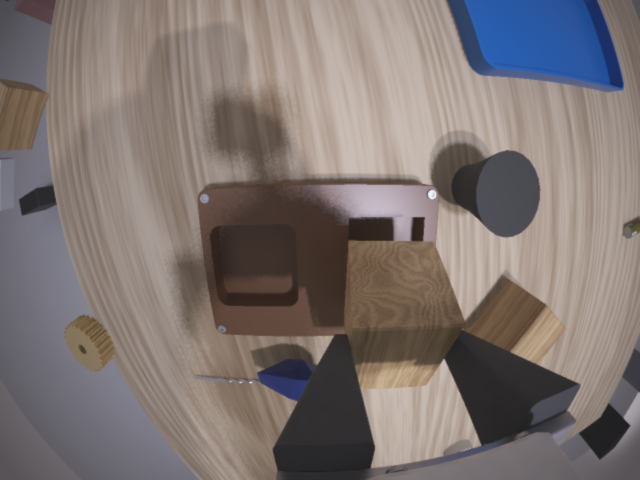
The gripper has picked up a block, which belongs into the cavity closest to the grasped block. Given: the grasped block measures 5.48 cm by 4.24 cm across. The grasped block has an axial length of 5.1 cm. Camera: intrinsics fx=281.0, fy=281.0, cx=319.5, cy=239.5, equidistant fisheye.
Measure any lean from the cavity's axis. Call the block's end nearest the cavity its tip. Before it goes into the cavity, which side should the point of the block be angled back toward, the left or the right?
It should be angled back toward the left.
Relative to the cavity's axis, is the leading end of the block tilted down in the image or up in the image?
Up
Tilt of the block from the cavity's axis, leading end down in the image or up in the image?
Up
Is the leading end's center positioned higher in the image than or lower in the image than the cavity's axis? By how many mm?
Lower, 2.9 mm
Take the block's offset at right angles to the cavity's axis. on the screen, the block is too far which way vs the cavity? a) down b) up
a
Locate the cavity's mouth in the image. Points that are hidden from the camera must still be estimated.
[385, 265]
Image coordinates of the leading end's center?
[385, 280]
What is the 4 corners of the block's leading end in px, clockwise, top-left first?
[350, 241], [431, 241], [411, 309], [345, 310]
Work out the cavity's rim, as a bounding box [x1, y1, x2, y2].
[347, 216, 424, 309]
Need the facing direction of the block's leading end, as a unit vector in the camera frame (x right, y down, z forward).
[0.05, -0.60, 0.80]
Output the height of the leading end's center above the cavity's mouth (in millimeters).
15.9 mm
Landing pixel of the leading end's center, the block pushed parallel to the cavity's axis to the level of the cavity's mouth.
[379, 270]
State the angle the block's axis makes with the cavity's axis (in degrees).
23 degrees
